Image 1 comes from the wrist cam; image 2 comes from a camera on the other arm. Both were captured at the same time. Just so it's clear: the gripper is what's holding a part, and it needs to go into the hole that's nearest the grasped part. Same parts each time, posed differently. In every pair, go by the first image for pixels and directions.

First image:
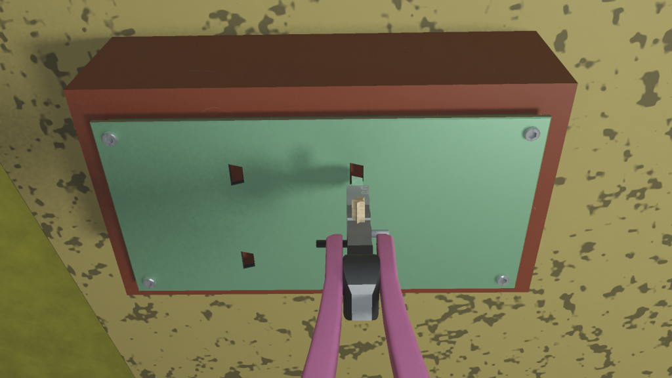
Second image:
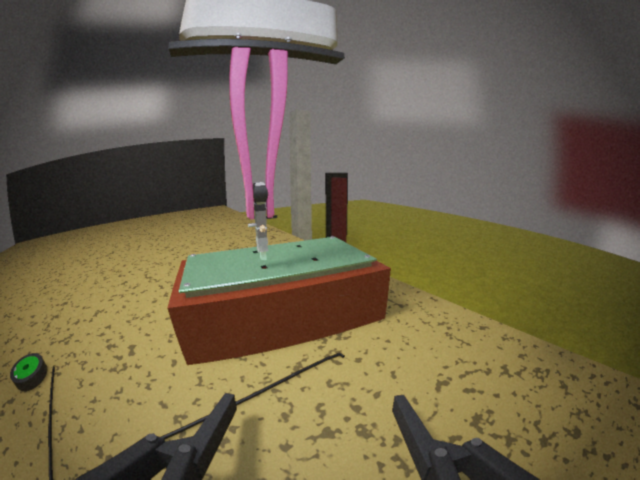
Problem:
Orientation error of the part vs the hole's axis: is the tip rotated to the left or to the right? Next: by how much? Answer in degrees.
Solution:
0.0 degrees
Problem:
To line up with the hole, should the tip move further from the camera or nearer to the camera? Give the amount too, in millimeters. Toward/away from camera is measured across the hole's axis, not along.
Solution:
0.0 mm
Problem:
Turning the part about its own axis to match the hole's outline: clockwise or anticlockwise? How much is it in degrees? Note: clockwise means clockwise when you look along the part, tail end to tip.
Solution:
0.0 degrees
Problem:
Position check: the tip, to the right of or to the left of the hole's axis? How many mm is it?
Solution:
0.0 mm
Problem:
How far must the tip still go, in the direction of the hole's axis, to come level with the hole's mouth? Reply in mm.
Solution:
6.5 mm

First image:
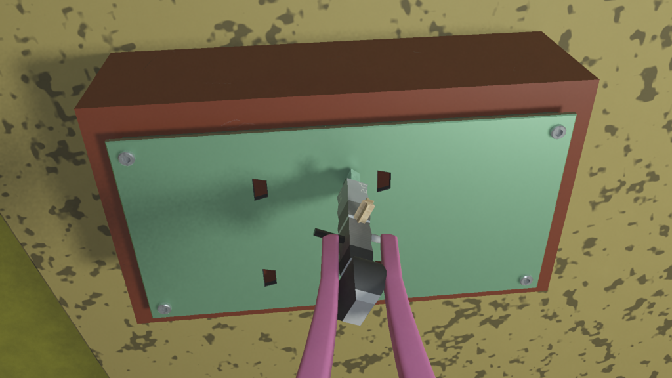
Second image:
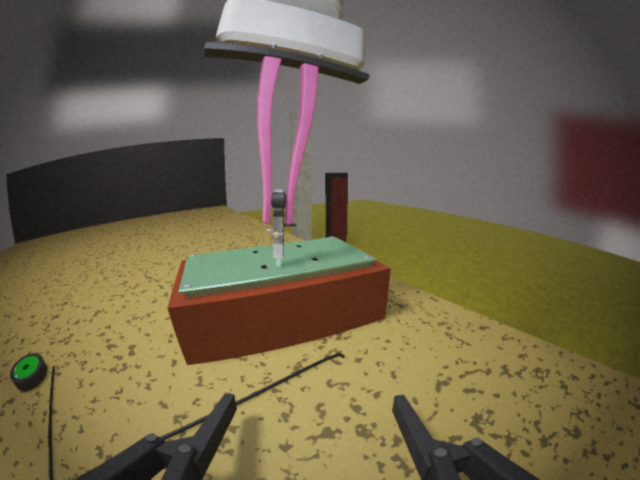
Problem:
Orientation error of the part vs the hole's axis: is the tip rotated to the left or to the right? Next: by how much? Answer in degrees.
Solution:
right, 6.0 degrees
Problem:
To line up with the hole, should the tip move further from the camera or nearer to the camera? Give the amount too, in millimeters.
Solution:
further, 4.8 mm
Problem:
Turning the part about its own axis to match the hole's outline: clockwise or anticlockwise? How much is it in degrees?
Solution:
anticlockwise, 22.6 degrees
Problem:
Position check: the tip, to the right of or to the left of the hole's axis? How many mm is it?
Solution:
left, 9.9 mm
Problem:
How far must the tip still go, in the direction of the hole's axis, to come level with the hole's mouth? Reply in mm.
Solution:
0.7 mm

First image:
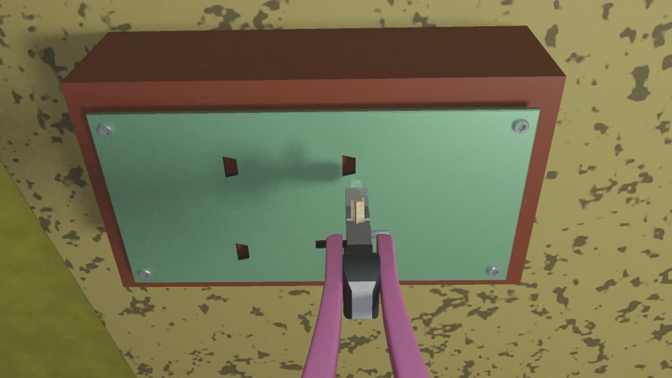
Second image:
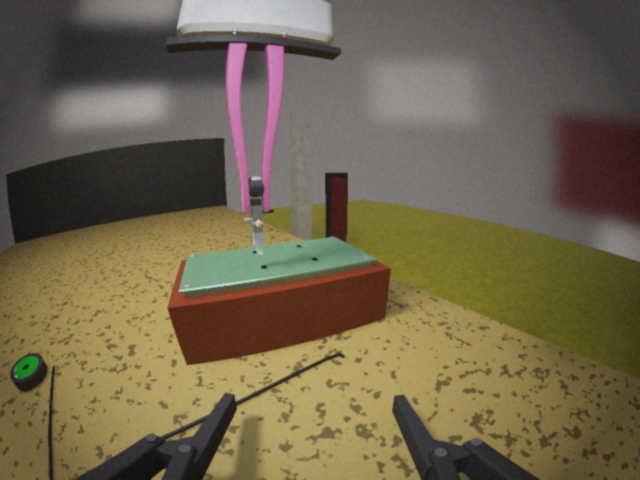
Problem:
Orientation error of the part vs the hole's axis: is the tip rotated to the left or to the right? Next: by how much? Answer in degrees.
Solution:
left, 0.6 degrees
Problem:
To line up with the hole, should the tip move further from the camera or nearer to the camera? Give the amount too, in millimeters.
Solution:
nearer, 1.8 mm
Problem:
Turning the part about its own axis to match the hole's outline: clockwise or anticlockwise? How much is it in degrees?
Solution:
0.0 degrees
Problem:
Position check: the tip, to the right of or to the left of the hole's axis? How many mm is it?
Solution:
right, 2.0 mm
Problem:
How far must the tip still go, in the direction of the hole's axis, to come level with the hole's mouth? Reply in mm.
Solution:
10.5 mm

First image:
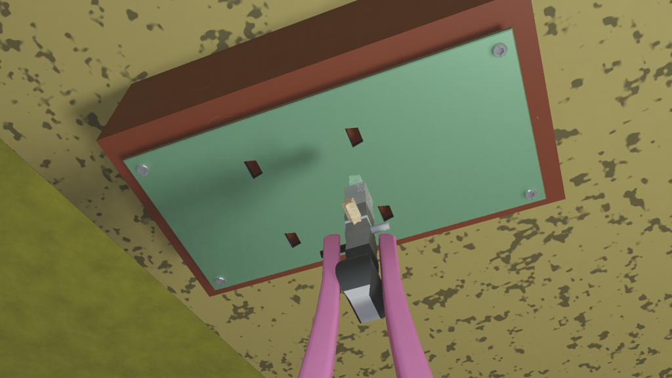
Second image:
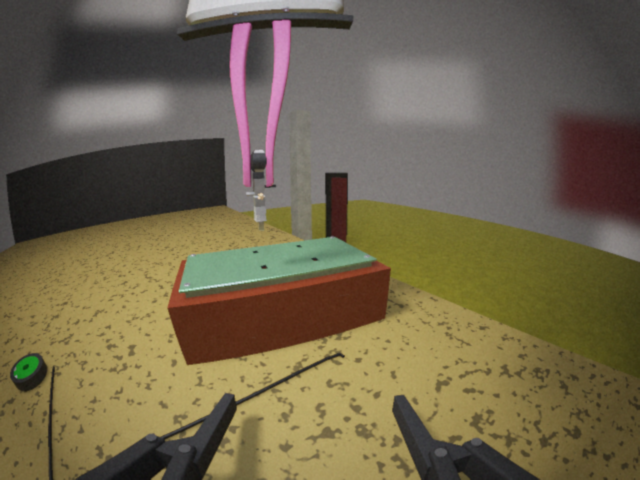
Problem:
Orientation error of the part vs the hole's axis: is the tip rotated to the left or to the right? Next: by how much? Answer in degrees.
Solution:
left, 0.1 degrees
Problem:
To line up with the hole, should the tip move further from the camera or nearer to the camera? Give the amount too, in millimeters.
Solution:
nearer, 0.3 mm
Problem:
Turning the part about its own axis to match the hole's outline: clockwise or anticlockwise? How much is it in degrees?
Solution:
0.0 degrees
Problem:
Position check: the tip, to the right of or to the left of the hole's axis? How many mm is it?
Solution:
right, 0.1 mm
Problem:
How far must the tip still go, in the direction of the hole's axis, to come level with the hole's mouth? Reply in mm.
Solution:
28.1 mm

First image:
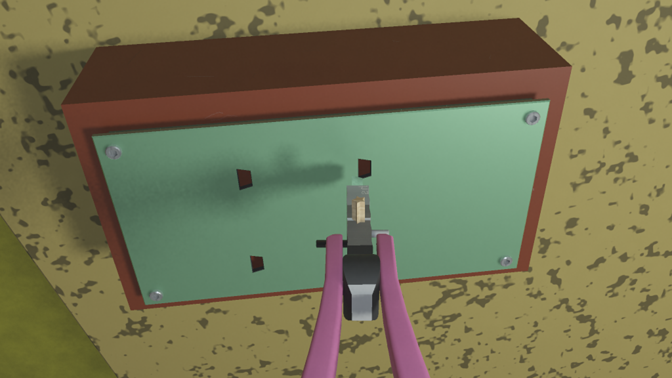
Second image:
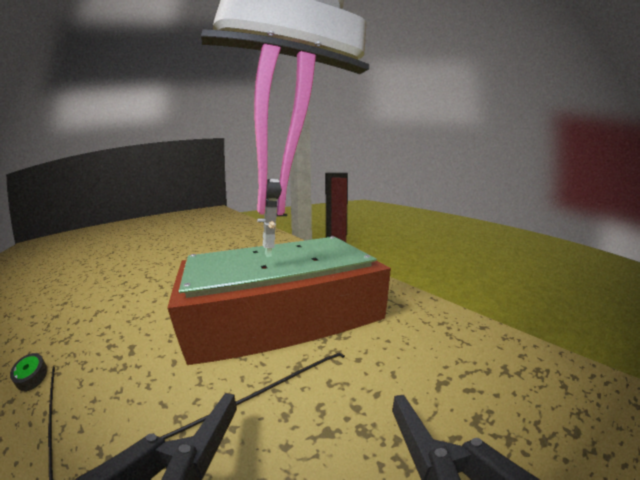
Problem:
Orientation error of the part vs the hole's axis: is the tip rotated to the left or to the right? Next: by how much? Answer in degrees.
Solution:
right, 6.3 degrees
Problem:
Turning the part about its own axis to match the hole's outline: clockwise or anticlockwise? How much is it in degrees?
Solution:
anticlockwise, 0.8 degrees
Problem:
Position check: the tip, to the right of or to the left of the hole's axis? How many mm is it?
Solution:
left, 3.8 mm
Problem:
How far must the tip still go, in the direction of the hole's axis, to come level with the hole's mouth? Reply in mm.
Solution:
8.6 mm

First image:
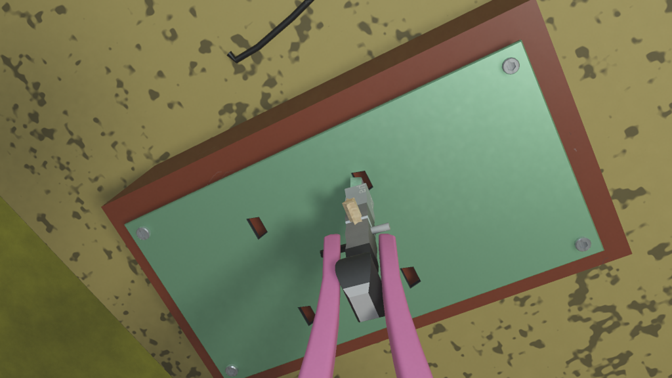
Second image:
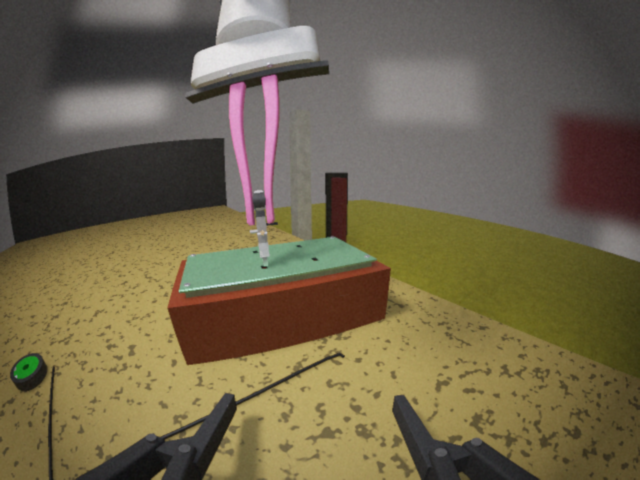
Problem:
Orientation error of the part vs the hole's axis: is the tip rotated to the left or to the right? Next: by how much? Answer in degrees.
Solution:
left, 8.9 degrees
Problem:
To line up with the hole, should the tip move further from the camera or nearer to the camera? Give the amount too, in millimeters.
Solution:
nearer, 0.9 mm
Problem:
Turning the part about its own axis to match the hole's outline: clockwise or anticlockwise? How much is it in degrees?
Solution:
anticlockwise, 8.3 degrees
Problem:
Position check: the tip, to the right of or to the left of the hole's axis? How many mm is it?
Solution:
left, 1.1 mm
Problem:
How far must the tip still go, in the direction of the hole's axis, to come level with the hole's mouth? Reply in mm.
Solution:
1.0 mm
